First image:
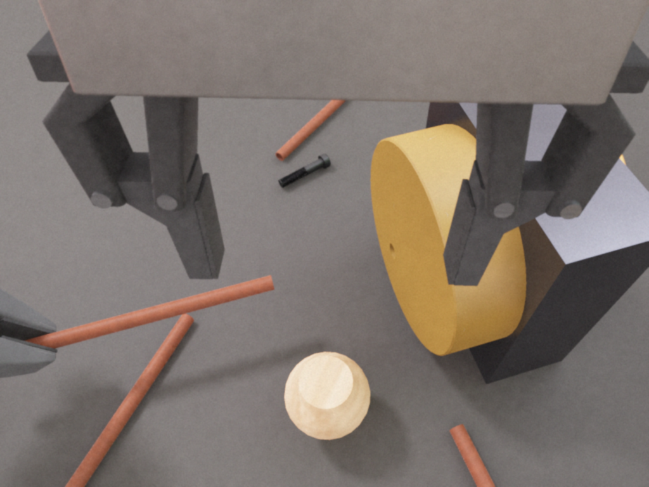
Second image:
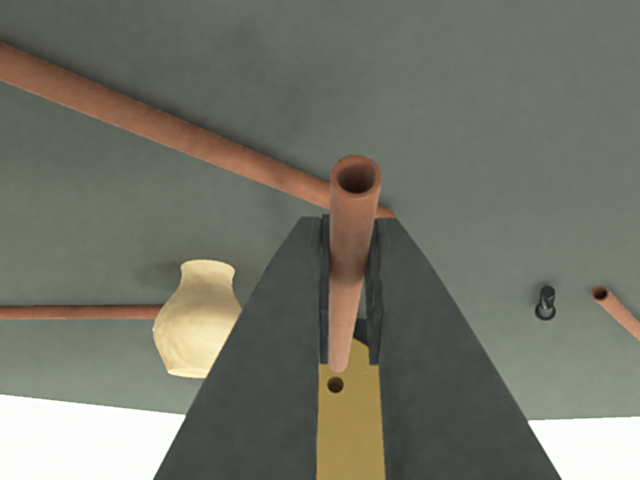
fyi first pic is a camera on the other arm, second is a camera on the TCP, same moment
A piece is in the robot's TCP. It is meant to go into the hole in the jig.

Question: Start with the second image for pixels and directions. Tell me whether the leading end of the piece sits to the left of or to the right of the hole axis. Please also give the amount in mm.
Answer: 0.1 mm left

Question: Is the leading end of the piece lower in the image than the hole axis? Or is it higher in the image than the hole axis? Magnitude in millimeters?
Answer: 0.6 mm lower

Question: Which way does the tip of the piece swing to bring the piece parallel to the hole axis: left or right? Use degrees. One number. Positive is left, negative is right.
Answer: 0
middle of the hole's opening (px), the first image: [392, 251]
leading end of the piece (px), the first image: [272, 282]
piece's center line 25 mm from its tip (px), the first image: [219, 296]
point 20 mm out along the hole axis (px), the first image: [353, 261]
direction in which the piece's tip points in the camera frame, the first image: [0.96, -0.25, 0.12]
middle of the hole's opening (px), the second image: [335, 384]
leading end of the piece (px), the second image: [337, 363]
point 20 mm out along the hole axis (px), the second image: [336, 378]
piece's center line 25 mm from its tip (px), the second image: [339, 349]
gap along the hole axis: 59.4 mm
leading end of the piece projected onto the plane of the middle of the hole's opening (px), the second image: [335, 386]
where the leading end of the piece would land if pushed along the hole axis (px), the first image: [392, 250]
